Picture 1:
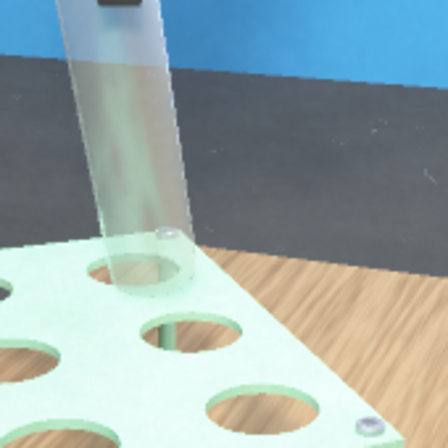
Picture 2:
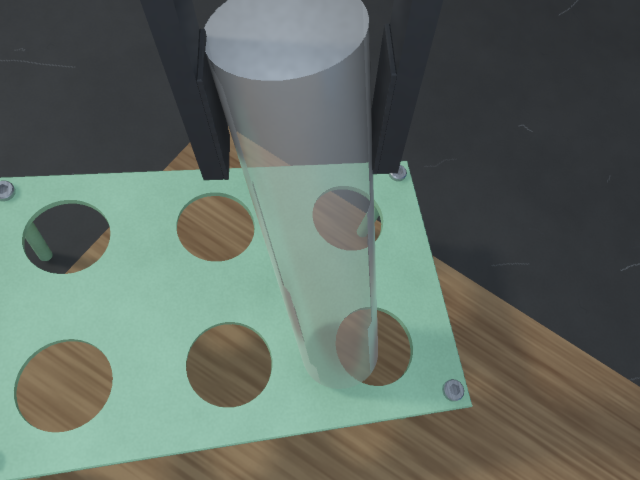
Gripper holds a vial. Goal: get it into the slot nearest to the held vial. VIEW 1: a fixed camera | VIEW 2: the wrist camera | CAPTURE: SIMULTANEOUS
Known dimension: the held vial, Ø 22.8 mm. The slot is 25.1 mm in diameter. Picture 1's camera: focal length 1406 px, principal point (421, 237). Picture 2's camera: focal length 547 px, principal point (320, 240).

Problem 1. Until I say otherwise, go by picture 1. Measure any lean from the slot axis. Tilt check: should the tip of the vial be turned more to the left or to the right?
left
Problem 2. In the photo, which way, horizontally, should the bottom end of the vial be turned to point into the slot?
Left
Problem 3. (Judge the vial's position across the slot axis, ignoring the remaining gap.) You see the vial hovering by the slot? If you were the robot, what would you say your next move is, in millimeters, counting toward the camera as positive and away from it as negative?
-11.2 mm
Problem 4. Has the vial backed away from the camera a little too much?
No
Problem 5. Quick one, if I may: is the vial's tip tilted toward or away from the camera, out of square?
Away
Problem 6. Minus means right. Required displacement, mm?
5.6 mm
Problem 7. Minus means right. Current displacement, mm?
-5.6 mm
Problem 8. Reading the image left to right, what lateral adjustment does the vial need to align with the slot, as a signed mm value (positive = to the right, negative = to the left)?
-5.6 mm
